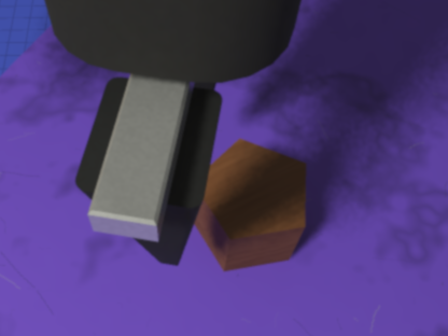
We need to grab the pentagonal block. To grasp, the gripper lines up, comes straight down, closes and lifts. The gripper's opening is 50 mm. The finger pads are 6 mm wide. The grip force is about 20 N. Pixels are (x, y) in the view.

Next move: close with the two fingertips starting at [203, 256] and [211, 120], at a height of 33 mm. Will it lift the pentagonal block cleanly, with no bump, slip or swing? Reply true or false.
false
